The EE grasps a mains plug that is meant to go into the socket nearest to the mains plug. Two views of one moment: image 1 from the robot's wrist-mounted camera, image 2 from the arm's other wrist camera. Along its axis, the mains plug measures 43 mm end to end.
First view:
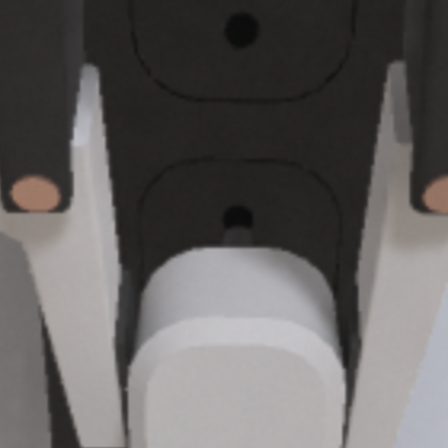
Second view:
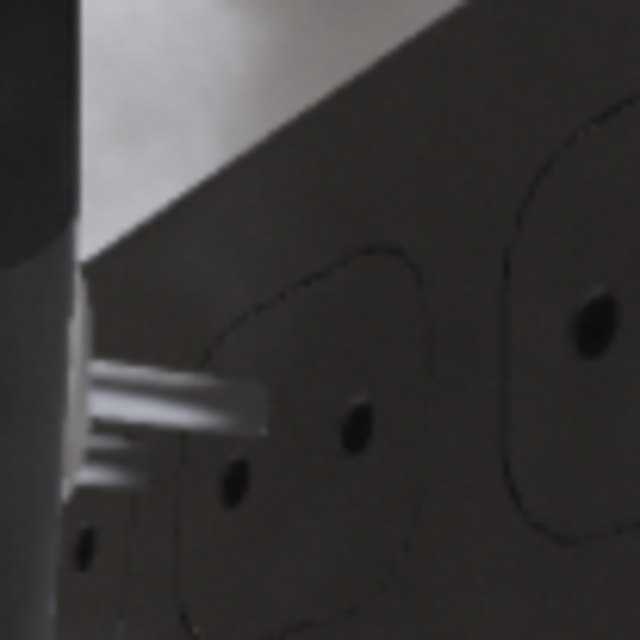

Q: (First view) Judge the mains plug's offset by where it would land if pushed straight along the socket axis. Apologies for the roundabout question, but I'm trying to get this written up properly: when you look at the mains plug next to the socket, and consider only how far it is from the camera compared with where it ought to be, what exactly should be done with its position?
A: Move it farther from the camera
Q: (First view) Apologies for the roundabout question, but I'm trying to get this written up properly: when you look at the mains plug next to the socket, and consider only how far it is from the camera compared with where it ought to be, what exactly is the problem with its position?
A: It's too close to the camera
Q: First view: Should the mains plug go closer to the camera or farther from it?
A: Farther
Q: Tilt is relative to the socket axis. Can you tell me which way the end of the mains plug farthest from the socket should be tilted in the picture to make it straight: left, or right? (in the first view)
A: Left
